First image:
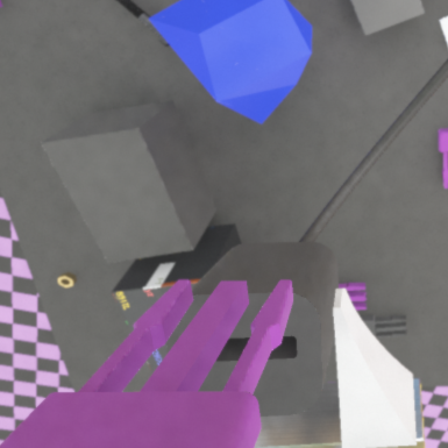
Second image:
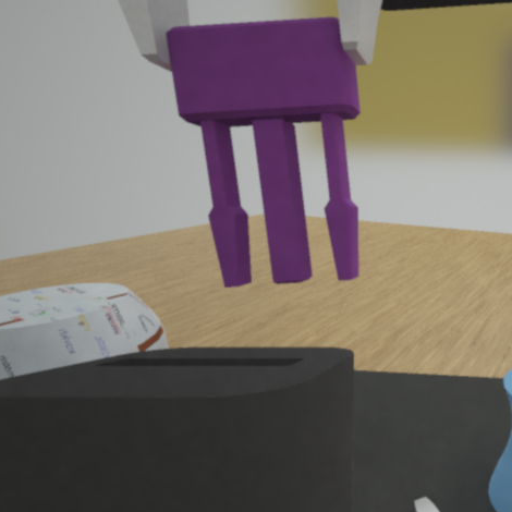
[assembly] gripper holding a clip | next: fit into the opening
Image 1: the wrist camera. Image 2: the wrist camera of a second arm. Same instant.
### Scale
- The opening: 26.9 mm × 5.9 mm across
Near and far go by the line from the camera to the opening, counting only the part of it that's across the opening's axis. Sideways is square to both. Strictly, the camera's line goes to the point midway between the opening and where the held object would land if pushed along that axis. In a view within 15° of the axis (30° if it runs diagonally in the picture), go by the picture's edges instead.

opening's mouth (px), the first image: (240, 349)
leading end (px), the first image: (236, 290)
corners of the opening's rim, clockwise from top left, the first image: (181, 340), (296, 335), (297, 358), (183, 362)
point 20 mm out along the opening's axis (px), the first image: (206, 407)
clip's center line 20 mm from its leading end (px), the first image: (190, 360)
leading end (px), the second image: (293, 281)
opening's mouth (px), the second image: (203, 362)
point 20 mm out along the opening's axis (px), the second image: (204, 222)
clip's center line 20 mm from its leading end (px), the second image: (280, 174)
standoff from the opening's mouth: 11.5 mm
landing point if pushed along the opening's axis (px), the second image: (293, 341)
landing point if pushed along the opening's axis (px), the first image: (252, 269)
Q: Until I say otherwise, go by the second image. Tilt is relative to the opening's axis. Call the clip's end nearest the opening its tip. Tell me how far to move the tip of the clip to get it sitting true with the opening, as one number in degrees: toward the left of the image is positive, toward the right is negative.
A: 7°
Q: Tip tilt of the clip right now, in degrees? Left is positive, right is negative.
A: -7°
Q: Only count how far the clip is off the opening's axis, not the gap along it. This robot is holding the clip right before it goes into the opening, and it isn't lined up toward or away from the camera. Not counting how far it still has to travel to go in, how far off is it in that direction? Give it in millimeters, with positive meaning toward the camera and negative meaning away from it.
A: -15.8 mm
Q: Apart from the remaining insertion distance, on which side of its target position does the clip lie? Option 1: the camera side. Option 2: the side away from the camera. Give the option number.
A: 2
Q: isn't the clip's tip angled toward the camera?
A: no
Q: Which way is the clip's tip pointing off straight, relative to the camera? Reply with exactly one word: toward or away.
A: away
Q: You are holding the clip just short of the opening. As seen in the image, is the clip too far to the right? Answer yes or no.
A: Yes
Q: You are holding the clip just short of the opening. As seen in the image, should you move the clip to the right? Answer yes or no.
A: No
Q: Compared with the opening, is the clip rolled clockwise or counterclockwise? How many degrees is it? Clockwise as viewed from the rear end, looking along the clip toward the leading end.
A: 0 deg
